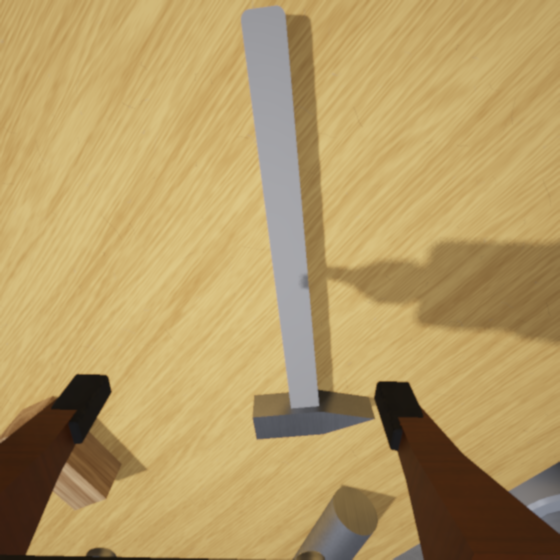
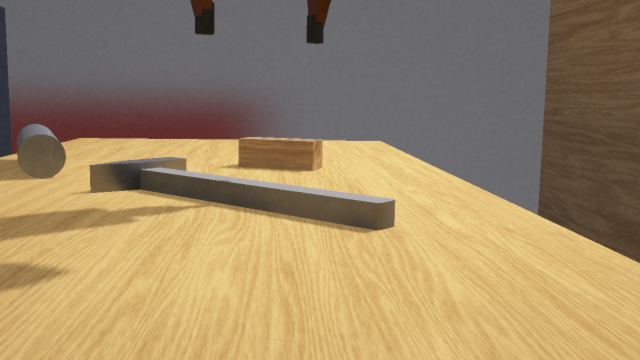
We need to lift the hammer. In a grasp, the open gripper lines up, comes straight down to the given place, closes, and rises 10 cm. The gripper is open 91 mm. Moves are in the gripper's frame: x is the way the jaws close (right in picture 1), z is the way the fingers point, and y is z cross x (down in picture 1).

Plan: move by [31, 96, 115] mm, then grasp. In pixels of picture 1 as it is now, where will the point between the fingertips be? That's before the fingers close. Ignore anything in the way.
[300, 381]

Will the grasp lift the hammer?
Yes
